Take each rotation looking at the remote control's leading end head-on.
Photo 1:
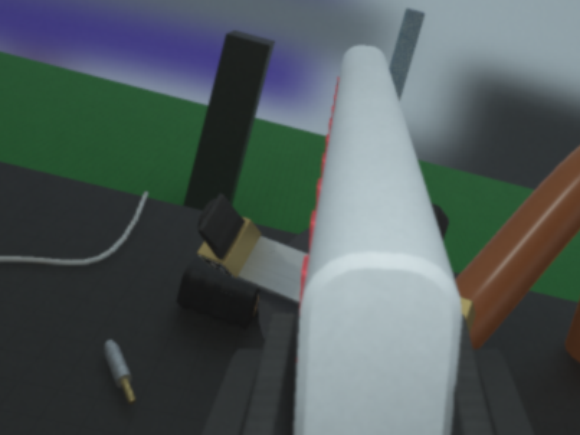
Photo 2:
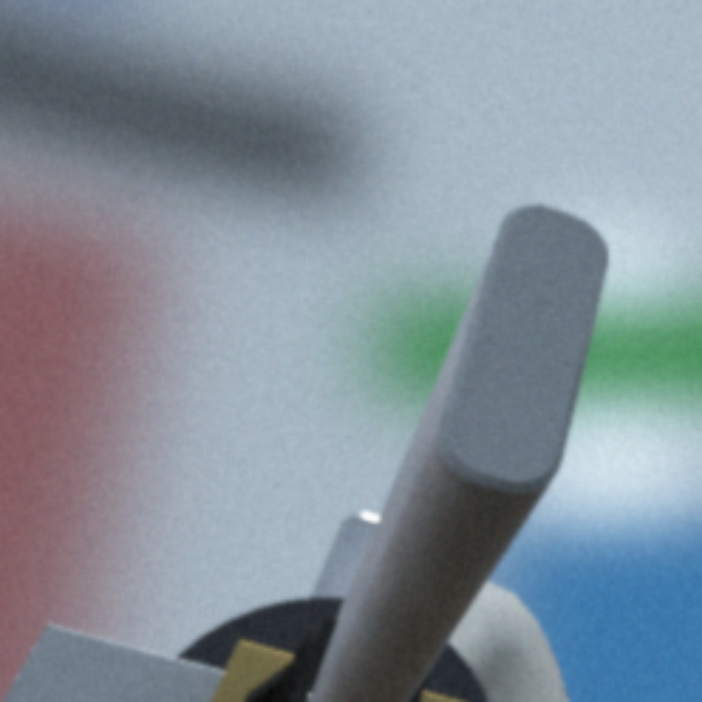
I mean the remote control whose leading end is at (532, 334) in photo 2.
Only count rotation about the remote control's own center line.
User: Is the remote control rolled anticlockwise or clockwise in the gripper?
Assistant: anticlockwise

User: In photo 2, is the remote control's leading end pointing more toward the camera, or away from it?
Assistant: toward

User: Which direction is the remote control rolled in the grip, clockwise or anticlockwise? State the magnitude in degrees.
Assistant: anticlockwise, 4 deg
